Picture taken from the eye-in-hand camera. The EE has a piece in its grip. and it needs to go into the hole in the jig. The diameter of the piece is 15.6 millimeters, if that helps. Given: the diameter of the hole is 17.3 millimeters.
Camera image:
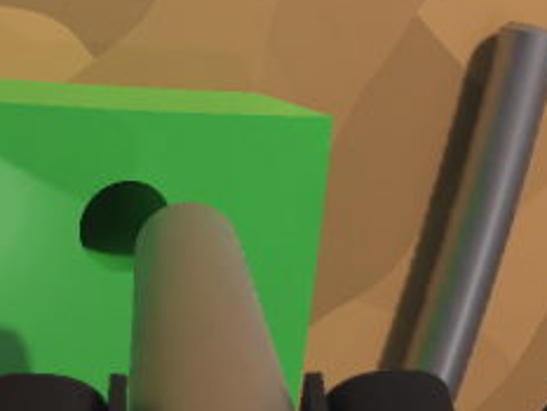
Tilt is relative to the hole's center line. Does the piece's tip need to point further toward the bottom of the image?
No
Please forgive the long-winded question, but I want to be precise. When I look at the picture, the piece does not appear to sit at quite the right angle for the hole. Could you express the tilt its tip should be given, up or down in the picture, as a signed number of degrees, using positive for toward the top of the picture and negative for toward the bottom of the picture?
+2°
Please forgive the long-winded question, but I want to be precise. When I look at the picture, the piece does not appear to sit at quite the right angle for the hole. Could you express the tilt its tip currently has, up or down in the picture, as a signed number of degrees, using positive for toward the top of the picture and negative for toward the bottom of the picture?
-2°
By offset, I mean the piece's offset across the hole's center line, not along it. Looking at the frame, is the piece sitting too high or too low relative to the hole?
Too high
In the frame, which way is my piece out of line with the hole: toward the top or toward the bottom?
top
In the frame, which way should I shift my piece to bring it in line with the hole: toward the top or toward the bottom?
bottom
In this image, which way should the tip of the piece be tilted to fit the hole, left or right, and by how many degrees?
Left, 19 degrees
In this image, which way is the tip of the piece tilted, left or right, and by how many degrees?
Right, 19 degrees
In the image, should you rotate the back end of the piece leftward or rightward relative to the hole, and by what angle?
Rightward, 19°
